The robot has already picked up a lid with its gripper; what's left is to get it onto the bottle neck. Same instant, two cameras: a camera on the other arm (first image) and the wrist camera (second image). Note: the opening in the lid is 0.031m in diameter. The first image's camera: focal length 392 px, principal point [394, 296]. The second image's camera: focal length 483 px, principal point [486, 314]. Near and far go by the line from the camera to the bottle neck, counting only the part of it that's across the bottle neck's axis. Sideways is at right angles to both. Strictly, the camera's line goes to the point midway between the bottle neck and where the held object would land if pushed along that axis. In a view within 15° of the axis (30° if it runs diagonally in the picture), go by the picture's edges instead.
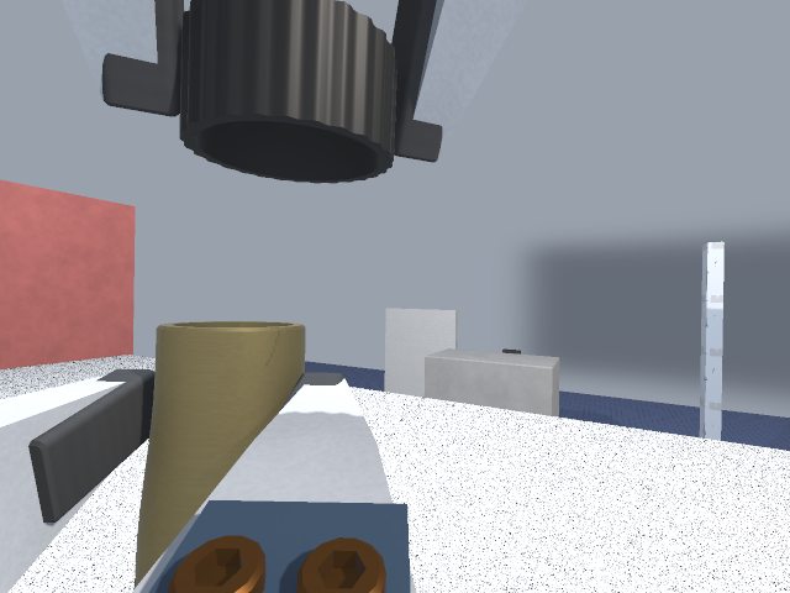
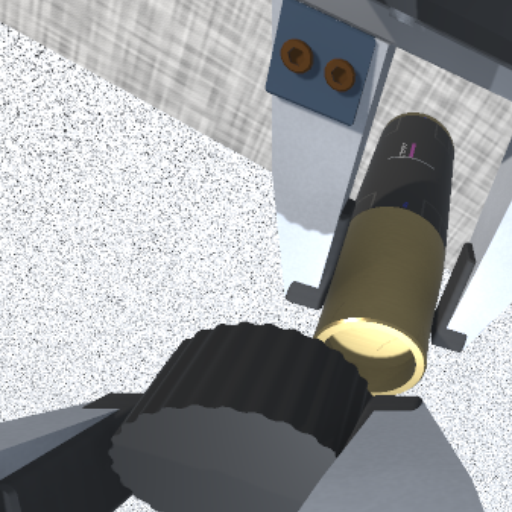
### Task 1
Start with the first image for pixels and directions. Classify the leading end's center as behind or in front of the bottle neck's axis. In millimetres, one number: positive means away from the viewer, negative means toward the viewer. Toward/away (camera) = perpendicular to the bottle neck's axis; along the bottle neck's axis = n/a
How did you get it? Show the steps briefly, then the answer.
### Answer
The first image: leading end at [293, 157], bottle neck at [236, 324]
The second image: leading end at [274, 397], bottle neck at [368, 362]
Let g be the gap along the axis, d the offset away from the first image's camera, and s the offset to the right in the first image
s ≈ 10.0 mm
In the first image it looks 29.5 mm out along the axis: 1.0 g + 0.05 d = 29.5
In the second image it looks 9.4 mm out along the axis: 0.75 g + 0.65 d + 0.14 s = 9.4
Solving: g = 30.7 mm, d = -23.1 mm
Final answer: -23.1
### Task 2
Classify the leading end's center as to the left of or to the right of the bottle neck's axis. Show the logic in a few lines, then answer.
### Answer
Leading end at [293, 157], bottle neck at [236, 324]
Gap along the axis ≈ 30.8 mm
Pushed straight on, it lands at [289, 331]
Its miss has a component of 52.8 px to the right
Scale that way ≈ 5.29 px/mm
Offset = 52.8 / 5.29 = 10.0 mm
Final answer: Right
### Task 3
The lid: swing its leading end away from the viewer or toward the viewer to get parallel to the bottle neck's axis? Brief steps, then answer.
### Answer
Leading end at [293, 157]
10 mm back along its center line: [295, 100]
If it were straight, that would be at [294, 101]
The difference has a component of 1.6 px toward the viewer
At about 2.78 px/mm, that's 1.6 / 2.78 = 0.6 mm
Its back end leans asin(0.6 / 10) = 3° that way, so its leading end points away from the viewer
Final answer: Toward
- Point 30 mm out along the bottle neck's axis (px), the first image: [239, 191]
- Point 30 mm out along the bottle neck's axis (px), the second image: [344, 464]
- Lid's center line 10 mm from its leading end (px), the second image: [254, 443]
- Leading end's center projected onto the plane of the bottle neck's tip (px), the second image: [317, 290]
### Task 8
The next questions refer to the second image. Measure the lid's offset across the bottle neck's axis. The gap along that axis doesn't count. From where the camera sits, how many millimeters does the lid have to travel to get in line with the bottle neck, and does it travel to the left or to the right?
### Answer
16.5 mm, to the right
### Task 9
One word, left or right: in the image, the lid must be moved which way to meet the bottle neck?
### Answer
right
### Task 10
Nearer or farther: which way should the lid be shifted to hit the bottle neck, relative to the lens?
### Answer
Farther
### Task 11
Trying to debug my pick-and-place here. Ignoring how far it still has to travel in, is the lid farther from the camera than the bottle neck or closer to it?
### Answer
Closer
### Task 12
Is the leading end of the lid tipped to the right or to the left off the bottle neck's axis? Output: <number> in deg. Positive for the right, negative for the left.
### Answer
+1
